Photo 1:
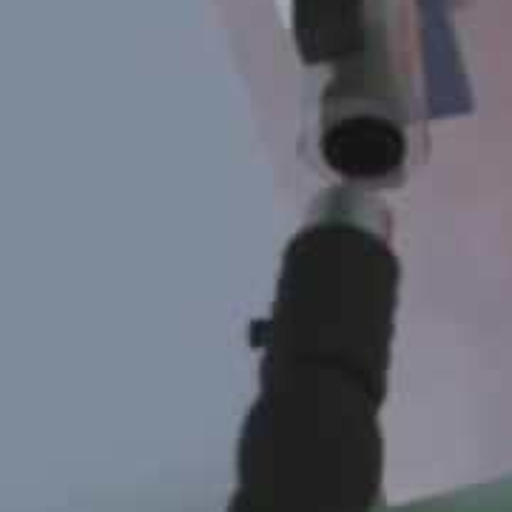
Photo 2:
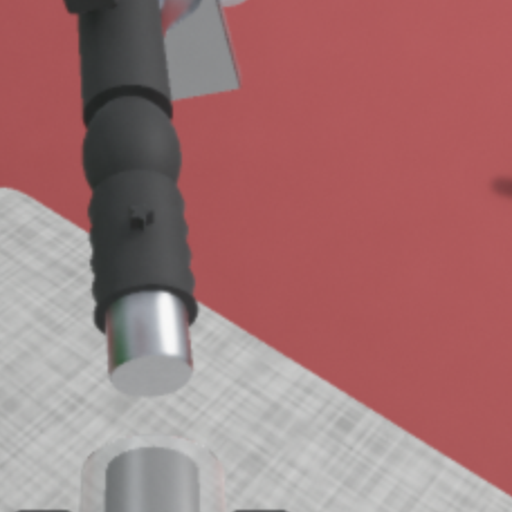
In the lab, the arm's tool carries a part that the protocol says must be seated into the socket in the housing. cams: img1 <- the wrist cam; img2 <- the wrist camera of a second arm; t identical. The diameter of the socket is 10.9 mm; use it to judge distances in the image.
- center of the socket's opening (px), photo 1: (363, 148)
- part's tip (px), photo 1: (349, 216)
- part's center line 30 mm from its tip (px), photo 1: (317, 413)
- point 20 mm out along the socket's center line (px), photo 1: (369, 265)
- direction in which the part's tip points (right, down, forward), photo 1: [0.19, -0.51, 0.84]
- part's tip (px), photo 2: (151, 376)
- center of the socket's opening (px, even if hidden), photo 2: (152, 473)
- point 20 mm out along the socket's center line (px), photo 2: (152, 332)
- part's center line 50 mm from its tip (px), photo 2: (125, 83)
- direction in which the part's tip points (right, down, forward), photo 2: [0.08, 0.67, -0.74]
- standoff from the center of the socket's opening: 11.7 mm
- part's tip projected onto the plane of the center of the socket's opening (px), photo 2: (151, 463)
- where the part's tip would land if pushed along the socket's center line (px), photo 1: (347, 150)
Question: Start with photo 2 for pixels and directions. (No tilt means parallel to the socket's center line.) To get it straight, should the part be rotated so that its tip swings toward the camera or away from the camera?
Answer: Toward the camera
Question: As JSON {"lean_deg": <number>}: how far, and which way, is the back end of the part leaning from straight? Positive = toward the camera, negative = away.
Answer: {"lean_deg": 7}
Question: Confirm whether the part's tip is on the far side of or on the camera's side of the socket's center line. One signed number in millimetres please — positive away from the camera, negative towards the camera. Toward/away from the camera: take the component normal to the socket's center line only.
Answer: -2.1
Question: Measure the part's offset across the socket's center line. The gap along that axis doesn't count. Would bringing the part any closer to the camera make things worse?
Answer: Yes
